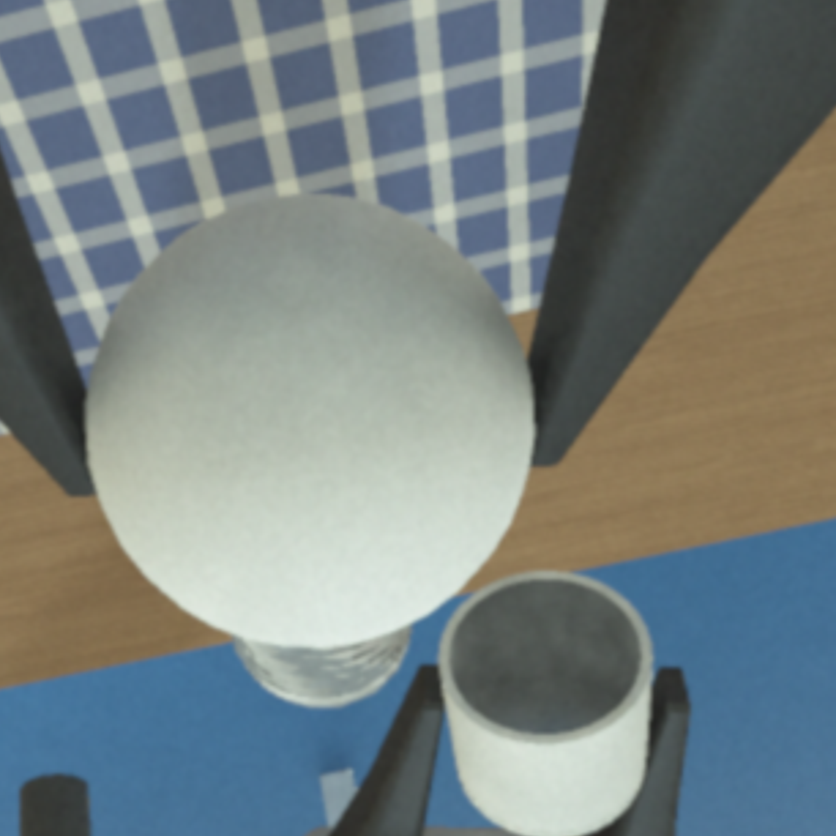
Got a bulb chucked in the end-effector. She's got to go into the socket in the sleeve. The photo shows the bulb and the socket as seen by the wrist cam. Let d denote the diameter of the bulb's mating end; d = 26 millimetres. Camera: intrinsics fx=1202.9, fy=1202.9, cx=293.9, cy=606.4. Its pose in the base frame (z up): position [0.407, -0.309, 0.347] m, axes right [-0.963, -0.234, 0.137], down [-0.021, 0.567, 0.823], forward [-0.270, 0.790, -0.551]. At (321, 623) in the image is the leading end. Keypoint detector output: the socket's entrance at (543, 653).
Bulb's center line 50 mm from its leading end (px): (310, 447)
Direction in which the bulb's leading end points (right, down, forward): [0.04, 0.38, 0.93]
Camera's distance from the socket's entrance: 17.7 cm
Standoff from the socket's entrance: 10.7 mm
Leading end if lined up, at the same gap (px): (540, 609)
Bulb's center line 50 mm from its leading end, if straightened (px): (240, 356)
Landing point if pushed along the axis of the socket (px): (334, 665)

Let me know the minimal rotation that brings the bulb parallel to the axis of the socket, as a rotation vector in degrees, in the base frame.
[15, 6, 6]

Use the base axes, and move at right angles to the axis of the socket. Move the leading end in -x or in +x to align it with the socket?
-x

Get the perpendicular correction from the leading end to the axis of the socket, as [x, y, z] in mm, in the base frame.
[-27.1, -12.8, 5.6]

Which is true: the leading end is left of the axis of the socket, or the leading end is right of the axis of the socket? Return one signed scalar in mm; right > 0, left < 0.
-30.2

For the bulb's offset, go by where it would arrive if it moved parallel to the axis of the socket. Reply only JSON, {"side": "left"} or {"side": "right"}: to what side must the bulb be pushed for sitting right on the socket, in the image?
{"side": "right"}

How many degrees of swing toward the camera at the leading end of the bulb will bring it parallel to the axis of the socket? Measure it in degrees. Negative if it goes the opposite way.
16

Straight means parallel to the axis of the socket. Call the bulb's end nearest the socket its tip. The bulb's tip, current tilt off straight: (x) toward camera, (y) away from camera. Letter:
y

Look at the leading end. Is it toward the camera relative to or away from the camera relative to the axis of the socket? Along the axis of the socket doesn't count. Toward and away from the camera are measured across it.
Away

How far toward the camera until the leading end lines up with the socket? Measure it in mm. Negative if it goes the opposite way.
4.2
